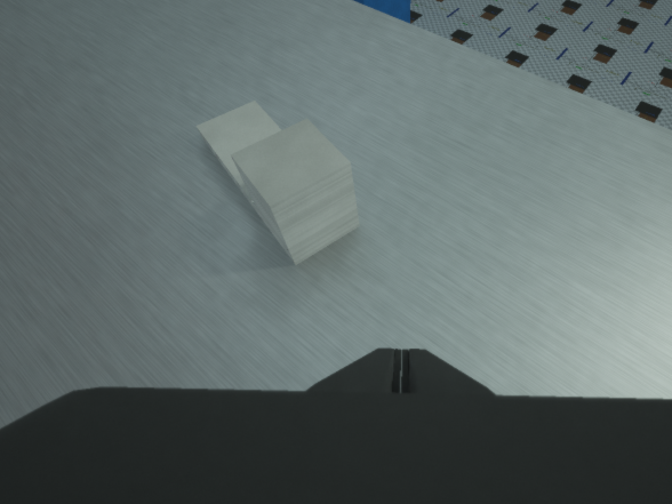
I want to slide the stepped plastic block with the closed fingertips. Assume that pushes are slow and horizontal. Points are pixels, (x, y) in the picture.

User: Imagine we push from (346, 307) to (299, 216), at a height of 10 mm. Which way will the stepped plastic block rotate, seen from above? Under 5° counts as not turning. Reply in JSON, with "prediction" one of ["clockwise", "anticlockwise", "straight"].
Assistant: {"prediction": "straight"}
